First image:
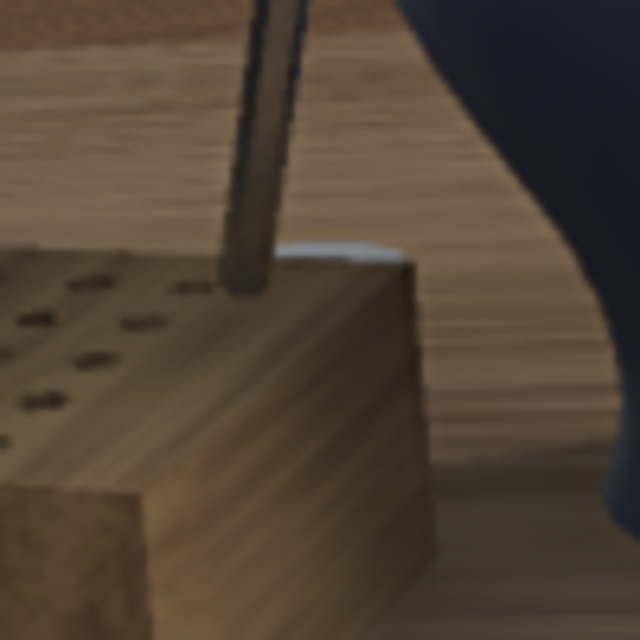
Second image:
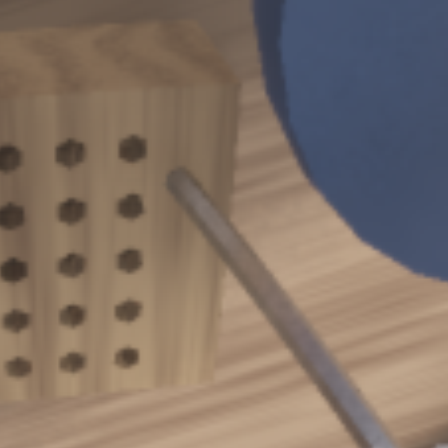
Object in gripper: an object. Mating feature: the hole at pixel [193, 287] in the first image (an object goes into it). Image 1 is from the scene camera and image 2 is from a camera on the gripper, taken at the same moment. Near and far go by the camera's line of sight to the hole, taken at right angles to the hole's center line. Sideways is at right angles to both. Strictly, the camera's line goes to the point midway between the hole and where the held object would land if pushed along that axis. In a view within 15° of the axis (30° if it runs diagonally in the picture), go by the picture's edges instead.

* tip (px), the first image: (242, 286)
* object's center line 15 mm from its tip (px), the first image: (263, 133)
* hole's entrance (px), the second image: (132, 149)
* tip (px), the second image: (175, 176)
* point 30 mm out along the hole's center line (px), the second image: (178, 258)
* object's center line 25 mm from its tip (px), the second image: (261, 285)
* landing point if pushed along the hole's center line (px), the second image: (173, 171)
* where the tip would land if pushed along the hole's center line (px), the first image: (244, 305)
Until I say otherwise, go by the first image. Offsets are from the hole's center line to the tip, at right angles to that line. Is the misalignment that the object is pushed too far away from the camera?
No
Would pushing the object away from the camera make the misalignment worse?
No
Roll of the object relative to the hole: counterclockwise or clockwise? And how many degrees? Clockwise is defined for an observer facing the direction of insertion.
Can't tell exactly from this view: somewhere between 22° clockwise and 14° counterclockwise. I'd look again from closer, or from another side.
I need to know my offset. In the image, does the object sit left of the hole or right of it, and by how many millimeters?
Right of it, 4 mm
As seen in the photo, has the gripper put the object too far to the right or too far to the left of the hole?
It has put it too far to the right.
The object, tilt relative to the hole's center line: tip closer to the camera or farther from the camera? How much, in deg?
17° farther
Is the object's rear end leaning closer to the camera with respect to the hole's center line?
yes
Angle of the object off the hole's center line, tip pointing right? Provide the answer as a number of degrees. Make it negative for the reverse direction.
-11
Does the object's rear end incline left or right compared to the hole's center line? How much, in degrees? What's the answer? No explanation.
11° right
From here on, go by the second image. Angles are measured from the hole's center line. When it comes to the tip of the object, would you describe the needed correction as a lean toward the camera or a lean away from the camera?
Away
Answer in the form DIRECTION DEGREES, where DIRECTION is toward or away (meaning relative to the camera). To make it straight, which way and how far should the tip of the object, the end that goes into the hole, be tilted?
away 17
